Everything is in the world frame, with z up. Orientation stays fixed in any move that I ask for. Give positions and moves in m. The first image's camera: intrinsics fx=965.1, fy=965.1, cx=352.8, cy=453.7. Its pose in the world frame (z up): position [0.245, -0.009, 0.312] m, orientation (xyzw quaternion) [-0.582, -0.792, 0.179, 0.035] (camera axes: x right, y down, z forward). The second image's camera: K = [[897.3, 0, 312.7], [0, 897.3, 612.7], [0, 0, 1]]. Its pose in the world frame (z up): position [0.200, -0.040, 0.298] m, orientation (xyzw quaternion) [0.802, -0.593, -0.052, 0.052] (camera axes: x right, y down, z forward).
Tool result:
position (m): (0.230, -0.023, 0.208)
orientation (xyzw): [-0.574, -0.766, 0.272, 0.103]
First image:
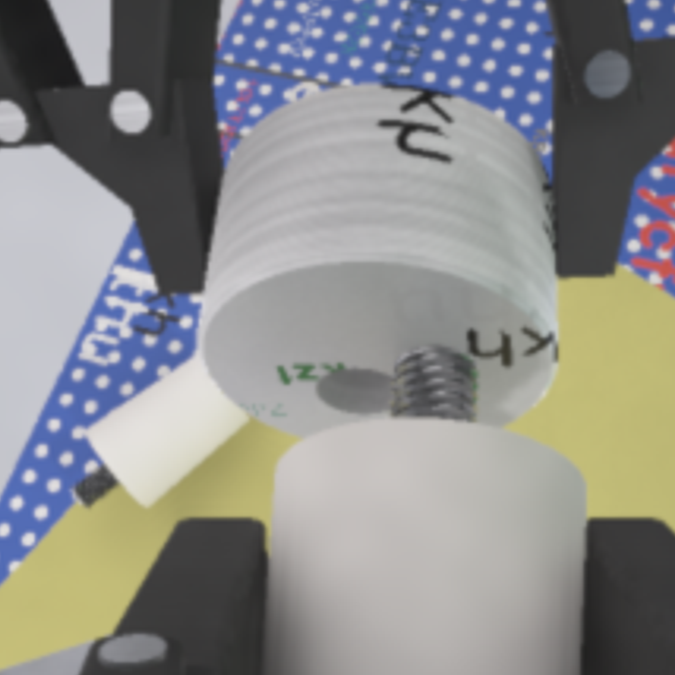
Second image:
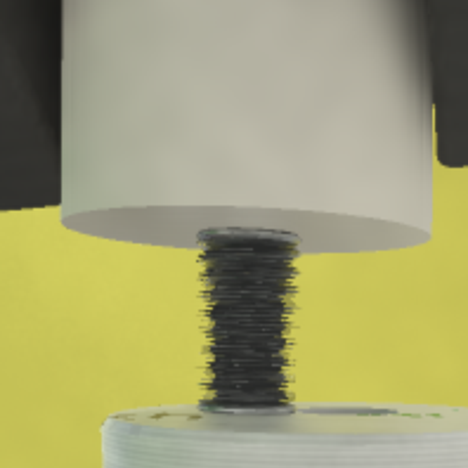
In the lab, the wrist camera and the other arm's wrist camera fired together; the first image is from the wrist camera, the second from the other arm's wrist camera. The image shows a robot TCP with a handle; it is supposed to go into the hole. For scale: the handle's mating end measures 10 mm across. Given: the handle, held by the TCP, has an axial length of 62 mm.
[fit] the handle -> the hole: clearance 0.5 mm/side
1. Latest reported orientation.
[-0.574, -0.766, 0.272, 0.103]
